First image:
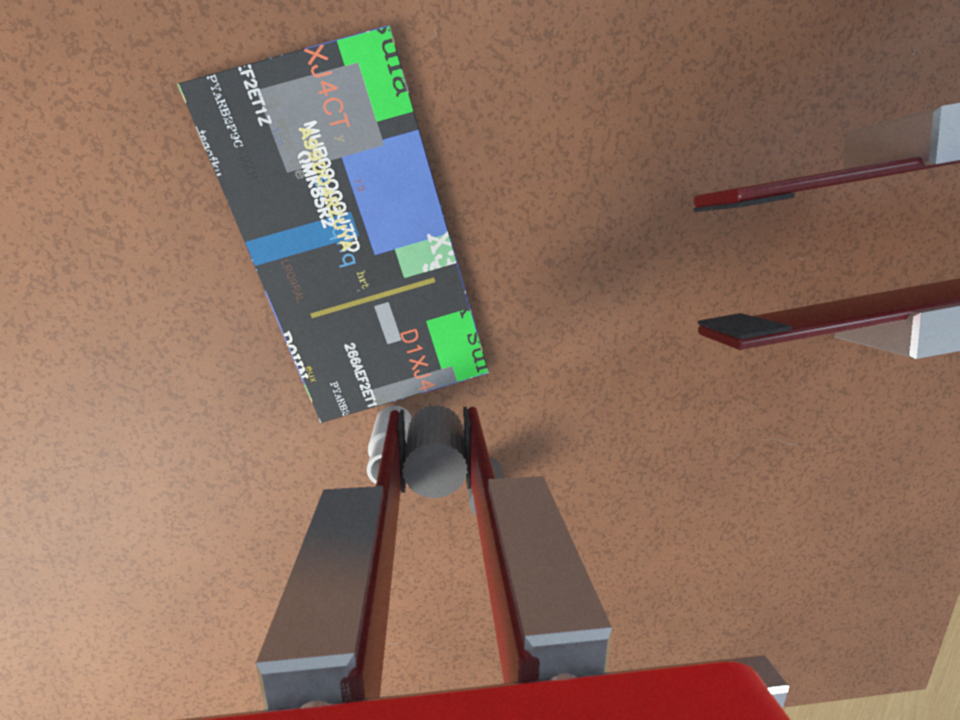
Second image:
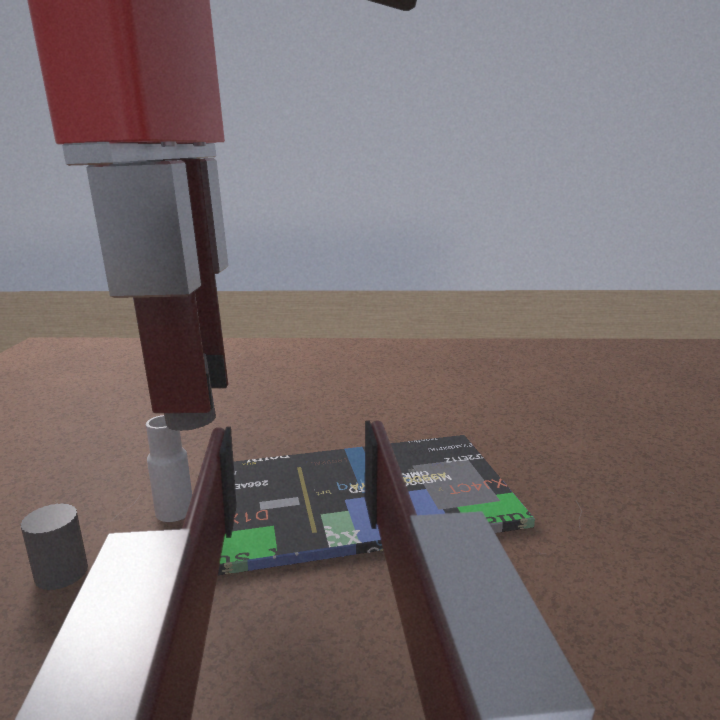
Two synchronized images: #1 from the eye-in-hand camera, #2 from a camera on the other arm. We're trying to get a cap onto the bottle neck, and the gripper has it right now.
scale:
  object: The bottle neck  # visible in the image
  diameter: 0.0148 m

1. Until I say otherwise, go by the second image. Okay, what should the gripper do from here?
Tilt the cap's tail end 3 deg to the right and 3 deg nearer to the camera, pivoting on its leading end. Shift the cap 12.4 mm to the left and 28.0 mm further from the camera. Then slide it straight on.
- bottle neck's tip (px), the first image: (385, 470)
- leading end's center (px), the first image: (435, 430)
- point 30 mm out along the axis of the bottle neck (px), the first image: (377, 514)
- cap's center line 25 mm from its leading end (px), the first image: (435, 466)
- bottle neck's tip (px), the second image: (162, 421)
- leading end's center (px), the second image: (191, 420)
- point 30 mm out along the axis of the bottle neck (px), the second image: (153, 361)
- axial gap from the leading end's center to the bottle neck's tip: 11.0 mm
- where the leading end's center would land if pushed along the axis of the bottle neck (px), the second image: (194, 443)
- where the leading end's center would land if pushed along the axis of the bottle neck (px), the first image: (435, 418)

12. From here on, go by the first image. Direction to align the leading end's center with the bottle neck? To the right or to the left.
left
